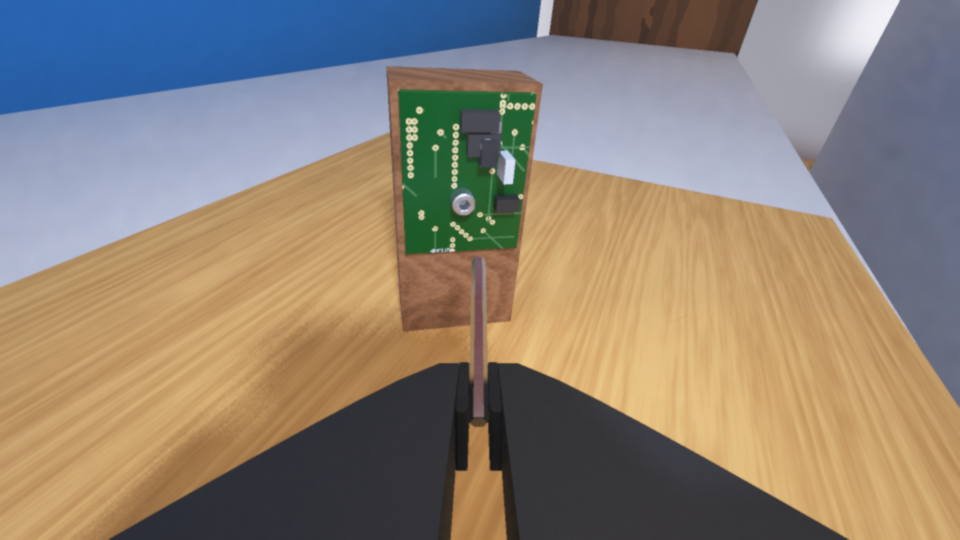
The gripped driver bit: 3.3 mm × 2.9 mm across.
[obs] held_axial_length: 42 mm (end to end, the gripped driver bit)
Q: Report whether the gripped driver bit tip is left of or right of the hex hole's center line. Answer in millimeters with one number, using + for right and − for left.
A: -2.2

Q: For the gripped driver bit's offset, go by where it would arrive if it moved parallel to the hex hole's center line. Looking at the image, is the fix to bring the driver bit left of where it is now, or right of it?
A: The fix is to bring it right.

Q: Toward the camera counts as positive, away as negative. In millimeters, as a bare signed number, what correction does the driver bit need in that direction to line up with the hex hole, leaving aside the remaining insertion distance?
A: 1.1

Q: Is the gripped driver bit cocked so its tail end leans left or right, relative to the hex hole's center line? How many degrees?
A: 13° left

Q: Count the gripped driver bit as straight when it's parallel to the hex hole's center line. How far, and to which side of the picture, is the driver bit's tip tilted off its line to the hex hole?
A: 13° to the right
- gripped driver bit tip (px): [478, 261]
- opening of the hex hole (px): [464, 205]
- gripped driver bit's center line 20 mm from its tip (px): [478, 322]
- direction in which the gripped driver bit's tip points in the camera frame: [0.00, -0.64, 0.77]
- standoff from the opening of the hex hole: 26.9 mm
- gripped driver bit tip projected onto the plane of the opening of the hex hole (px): [458, 211]
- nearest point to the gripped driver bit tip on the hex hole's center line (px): [485, 253]
